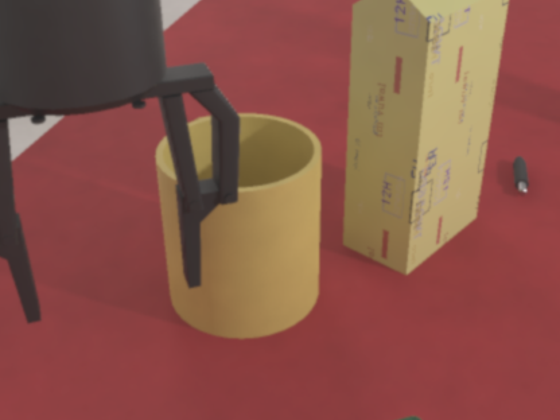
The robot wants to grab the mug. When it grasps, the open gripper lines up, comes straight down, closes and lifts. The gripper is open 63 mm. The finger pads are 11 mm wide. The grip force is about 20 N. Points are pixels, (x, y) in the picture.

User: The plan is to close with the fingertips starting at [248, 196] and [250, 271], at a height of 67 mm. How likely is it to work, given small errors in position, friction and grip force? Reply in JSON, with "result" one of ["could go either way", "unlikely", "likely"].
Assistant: {"result": "likely"}
